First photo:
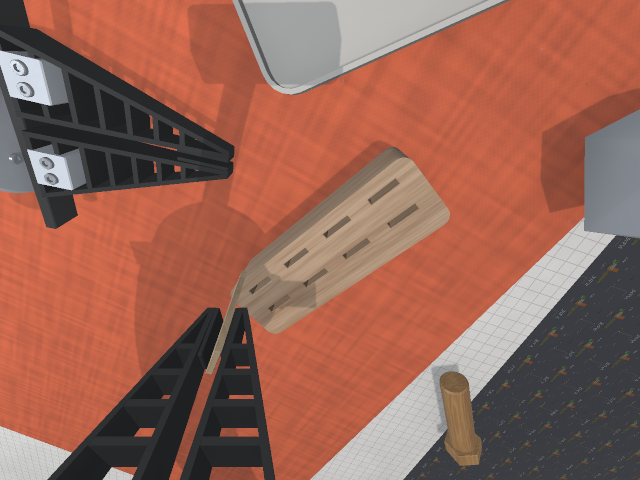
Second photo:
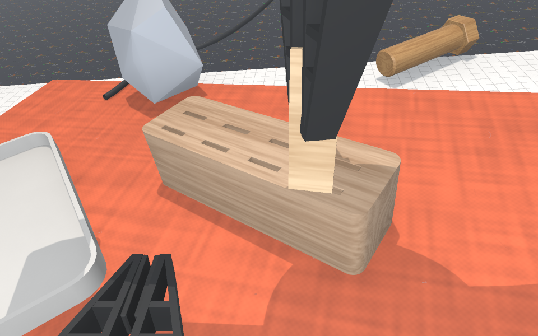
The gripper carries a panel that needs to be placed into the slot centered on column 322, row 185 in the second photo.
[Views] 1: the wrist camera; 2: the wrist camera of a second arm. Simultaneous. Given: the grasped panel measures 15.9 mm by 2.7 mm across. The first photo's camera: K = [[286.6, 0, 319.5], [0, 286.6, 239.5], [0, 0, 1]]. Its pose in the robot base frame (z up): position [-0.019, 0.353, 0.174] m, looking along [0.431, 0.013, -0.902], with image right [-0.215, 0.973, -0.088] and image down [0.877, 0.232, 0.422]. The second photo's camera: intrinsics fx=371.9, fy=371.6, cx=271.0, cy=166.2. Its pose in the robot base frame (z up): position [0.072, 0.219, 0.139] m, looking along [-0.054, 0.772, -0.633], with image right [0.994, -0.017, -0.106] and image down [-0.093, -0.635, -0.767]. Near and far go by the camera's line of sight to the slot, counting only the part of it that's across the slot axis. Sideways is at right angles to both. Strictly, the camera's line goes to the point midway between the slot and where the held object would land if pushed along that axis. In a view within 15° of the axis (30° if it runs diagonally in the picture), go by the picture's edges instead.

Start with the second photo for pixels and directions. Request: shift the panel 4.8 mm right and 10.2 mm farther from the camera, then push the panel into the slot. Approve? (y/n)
No. Swing the panel's rear end 5 degrees left and 8 degrees closer to the camera, pivoting on its tip. Turn it 24 degrees clockwise, as seen from its rear end. Then make that move, and slide it straight in.

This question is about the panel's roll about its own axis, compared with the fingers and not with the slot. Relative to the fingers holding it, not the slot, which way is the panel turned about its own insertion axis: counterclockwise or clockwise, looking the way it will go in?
Clockwise

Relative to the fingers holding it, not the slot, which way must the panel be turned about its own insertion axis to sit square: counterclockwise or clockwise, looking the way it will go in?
Counterclockwise

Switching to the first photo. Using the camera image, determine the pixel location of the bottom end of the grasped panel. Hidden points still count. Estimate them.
(240, 281)

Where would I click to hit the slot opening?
(260, 285)

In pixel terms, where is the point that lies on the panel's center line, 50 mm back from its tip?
(213, 362)

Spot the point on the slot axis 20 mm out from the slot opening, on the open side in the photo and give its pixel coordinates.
(249, 307)

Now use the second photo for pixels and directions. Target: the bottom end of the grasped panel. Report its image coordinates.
(310, 189)

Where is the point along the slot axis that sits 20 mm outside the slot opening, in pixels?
(321, 144)

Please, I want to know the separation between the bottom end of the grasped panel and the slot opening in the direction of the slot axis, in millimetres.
7.7 mm

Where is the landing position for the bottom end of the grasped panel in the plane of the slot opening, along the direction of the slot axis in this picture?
(311, 204)

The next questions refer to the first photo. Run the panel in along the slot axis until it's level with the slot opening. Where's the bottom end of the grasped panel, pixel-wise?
(244, 274)

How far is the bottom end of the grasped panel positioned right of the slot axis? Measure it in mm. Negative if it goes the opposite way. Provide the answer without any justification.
-11.0
